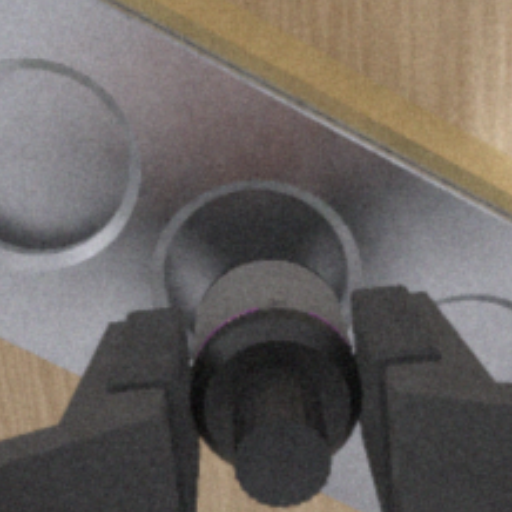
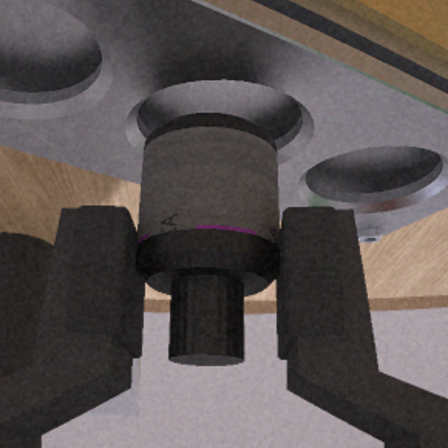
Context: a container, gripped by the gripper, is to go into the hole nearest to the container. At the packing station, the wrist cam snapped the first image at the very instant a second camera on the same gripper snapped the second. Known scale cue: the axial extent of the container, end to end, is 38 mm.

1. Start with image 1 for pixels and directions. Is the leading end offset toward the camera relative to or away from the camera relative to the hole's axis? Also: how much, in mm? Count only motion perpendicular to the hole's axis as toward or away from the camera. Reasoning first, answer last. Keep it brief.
Image 1: leading end at x=268, y=319, hole at x=256, y=282
Image 2: leading end at x=210, y=140, hole at x=219, y=133
Let g be the gap along the axis, d the offset away from image 1's camera, and s the offset to the right in image 1
s ≈ 1.6 mm
In image 1 it looks 5.7 mm out along the axis: 0.39 g + 0.92 d - 0.01 s = 5.7
In image 2 it looks 1.2 mm out along the axis: 0.87 g - 0.49 d = 1.2
Solving: g = 3.9 mm, d = 4.5 mm
So: Away, 4.5 mm

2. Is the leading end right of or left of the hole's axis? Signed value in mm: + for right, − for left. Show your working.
Leading end at x=268, y=319, hole at x=256, y=282
Gap along the axis ≈ 4.0 mm
Pushed straight in, it lands at x=267, y=308
Its miss has a component of 9.9 px right
Scale that way ≈ 6.17 px/mm
Offset = 9.9 / 6.17 = 1.6 mm
So: 1.6

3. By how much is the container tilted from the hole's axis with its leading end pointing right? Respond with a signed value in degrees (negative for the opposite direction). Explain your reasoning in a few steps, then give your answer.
Leading end at x=268, y=319
30 mm back along its center line: x=279, y=426
If it were straight, that would be at x=277, y=426
The difference has a component of 2.1 px right
At about 8.14 px/mm, that's 2.1 / 8.14 = 0.3 mm
Its tail end leans asin(0.3 / 30) = 1° that way, so its leading end points left
So: -1
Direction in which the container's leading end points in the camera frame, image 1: [-0.02, -0.21, 0.98]
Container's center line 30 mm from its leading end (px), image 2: x=207, y=312
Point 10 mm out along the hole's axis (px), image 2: x=219, y=183
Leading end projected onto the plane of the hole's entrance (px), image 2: x=210, y=120

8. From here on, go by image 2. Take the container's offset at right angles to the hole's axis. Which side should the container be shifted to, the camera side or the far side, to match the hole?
The far side, 4.6 mm.
